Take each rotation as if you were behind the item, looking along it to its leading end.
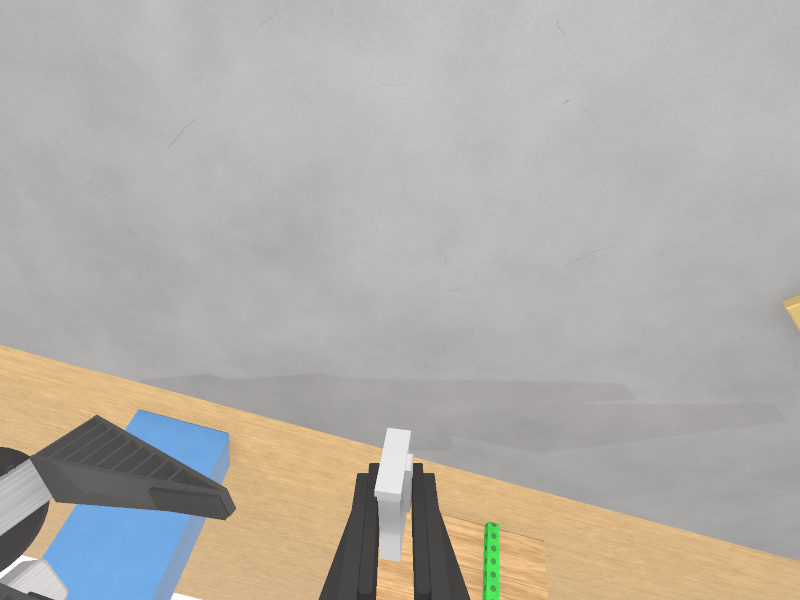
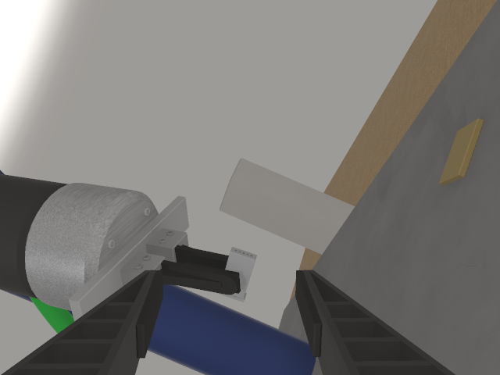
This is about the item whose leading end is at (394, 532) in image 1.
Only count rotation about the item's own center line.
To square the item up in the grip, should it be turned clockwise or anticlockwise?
Anticlockwise
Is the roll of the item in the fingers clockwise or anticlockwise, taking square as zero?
Clockwise
